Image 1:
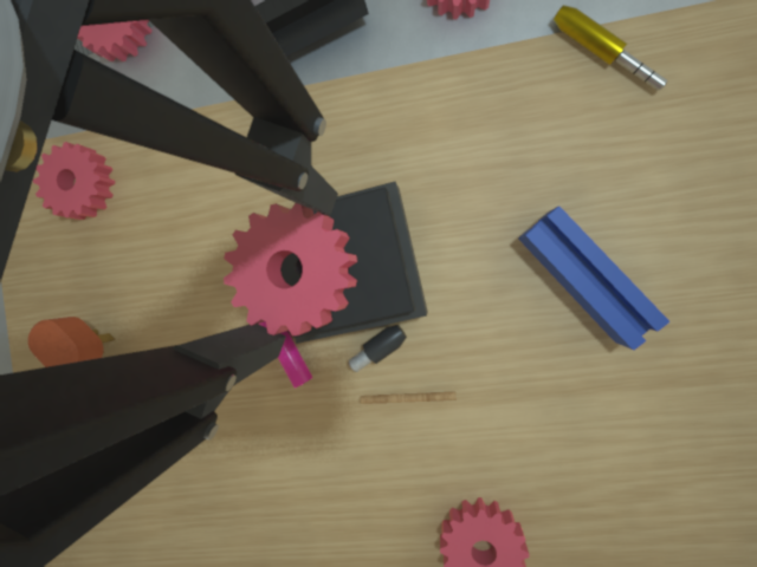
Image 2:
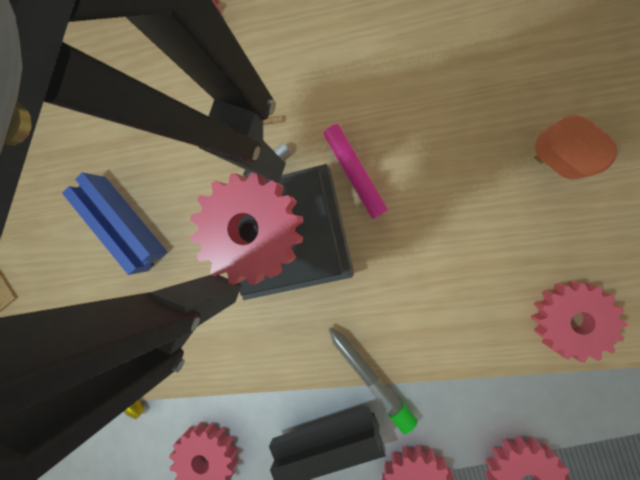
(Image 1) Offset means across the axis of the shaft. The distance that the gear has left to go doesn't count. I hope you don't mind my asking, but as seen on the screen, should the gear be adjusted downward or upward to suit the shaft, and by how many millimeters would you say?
Upward, 2 mm
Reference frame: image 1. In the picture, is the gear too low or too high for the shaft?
It's too low in the picture.
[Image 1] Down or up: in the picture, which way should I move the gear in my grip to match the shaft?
up
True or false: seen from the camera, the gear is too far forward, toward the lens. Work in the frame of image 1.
False
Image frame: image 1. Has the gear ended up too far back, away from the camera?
Yes
